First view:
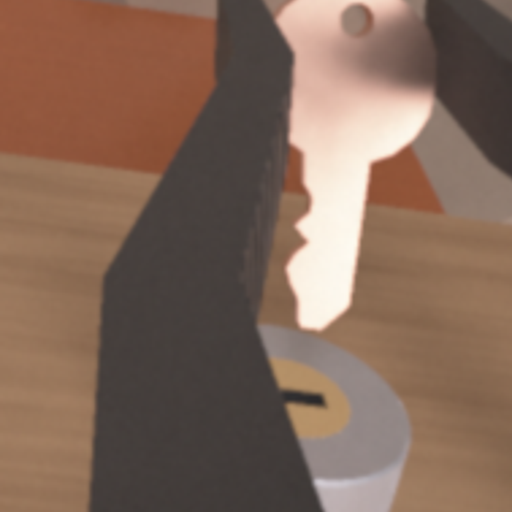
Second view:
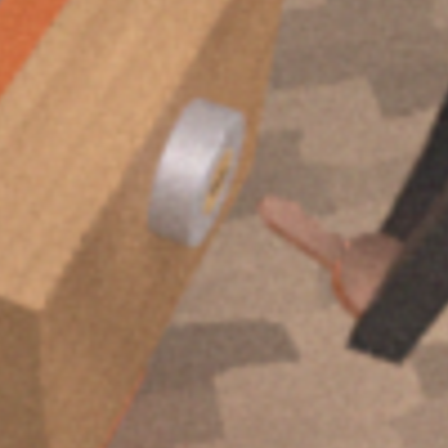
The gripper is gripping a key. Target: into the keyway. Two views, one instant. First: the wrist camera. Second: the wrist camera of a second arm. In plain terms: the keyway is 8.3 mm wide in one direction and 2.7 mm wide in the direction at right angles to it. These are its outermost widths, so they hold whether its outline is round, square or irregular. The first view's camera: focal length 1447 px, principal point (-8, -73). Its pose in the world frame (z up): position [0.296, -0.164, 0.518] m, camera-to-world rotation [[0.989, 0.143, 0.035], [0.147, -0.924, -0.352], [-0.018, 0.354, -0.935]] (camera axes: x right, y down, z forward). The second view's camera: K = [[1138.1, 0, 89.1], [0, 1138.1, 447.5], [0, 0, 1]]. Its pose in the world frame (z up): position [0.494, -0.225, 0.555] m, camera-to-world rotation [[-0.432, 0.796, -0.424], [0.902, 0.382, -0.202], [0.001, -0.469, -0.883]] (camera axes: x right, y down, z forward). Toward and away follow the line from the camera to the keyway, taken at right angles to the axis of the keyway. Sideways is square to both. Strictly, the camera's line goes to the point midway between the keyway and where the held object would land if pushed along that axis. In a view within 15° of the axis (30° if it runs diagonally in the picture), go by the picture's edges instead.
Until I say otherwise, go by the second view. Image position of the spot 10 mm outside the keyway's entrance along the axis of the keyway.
(264, 199)
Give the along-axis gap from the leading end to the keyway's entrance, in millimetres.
9.6
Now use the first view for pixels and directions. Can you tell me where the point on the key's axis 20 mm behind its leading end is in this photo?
(333, 151)
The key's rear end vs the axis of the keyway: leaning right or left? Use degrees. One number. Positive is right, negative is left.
-6
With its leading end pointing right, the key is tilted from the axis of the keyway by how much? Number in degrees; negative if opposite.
6
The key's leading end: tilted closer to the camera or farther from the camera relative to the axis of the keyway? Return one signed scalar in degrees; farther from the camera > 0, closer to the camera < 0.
-21
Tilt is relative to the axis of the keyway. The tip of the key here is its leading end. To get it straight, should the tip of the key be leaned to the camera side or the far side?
Lean it 21° to the far side.
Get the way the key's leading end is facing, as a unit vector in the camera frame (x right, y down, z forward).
[-0.15, 0.99, -0.02]
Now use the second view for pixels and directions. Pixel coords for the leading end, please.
(262, 200)
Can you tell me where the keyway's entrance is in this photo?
(218, 182)
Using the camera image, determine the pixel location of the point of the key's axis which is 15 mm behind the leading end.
(322, 242)
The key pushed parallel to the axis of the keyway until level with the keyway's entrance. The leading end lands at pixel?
(217, 184)
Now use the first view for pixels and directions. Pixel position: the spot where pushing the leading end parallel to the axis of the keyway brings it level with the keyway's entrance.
(289, 392)
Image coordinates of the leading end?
(307, 324)
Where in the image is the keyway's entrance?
(290, 396)
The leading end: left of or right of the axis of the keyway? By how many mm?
0.2 mm left
